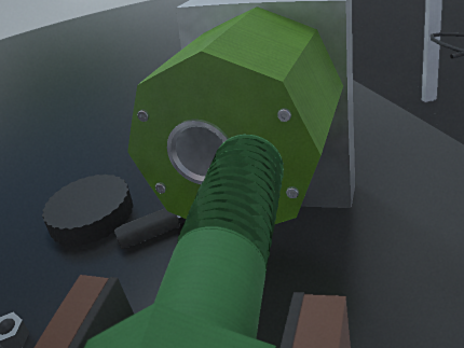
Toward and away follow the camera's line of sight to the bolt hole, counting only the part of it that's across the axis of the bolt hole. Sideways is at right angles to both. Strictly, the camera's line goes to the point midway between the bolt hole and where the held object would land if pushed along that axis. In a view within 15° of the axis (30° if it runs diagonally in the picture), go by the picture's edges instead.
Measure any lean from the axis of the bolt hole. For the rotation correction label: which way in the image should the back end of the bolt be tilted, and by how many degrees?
Left, 5°
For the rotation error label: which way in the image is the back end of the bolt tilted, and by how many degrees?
Right, 5°
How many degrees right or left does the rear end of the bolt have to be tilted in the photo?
5° left.
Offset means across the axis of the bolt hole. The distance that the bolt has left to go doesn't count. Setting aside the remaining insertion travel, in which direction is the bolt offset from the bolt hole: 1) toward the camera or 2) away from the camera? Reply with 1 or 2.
1
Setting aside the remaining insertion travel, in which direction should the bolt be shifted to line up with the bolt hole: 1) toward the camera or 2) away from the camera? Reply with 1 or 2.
2
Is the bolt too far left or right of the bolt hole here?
right
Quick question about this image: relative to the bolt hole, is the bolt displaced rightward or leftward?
It's displaced rightward.
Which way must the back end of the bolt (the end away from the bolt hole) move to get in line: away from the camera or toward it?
Away from the camera
